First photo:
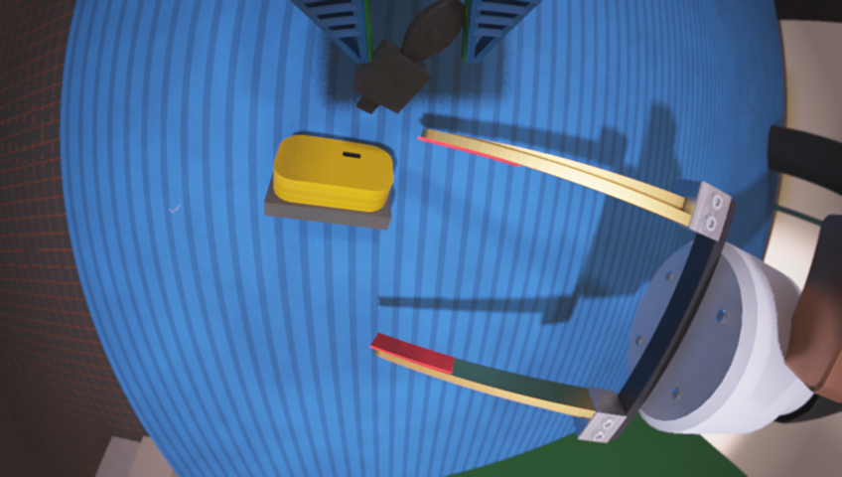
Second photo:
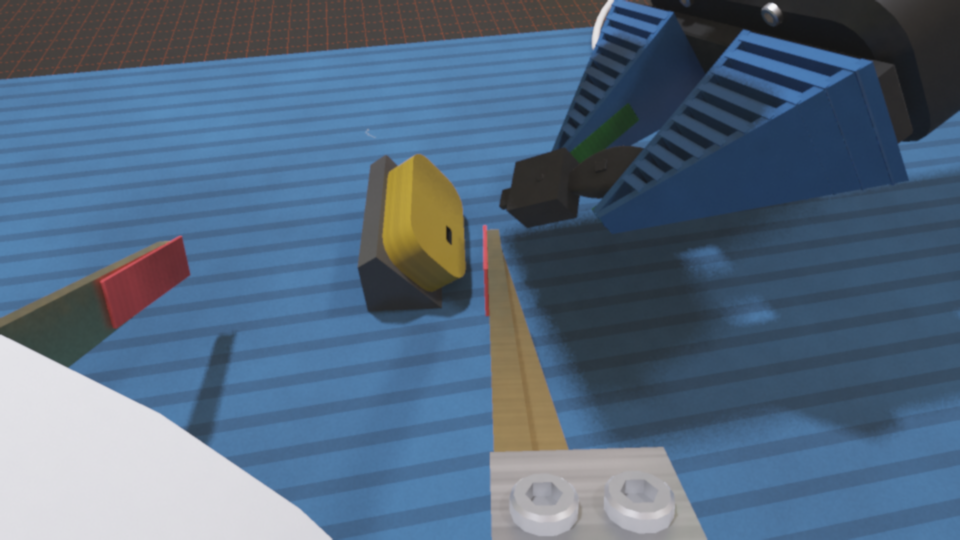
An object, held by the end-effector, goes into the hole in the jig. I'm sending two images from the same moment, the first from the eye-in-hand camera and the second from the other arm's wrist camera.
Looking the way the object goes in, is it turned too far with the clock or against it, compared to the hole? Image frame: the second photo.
Against it
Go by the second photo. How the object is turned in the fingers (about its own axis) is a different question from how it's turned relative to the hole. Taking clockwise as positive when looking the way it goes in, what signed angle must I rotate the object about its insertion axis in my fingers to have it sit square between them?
15°
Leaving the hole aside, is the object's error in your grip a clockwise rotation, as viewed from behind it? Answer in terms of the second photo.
No
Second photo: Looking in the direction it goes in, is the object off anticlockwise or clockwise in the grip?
anticlockwise
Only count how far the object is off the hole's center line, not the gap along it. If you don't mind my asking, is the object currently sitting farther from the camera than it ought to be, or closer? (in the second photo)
closer
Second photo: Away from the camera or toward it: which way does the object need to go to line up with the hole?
away
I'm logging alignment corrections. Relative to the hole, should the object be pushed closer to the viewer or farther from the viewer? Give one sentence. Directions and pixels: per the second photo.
It should be pushed farther from the viewer.
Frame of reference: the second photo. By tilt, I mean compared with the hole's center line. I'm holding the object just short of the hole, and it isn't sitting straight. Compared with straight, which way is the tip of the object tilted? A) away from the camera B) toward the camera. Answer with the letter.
A
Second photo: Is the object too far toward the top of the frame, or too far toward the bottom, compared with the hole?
Too far toward the top
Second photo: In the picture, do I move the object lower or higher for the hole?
Move it lower in the picture.
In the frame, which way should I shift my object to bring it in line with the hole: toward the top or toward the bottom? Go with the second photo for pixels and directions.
bottom
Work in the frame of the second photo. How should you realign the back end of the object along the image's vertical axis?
Tilt it up
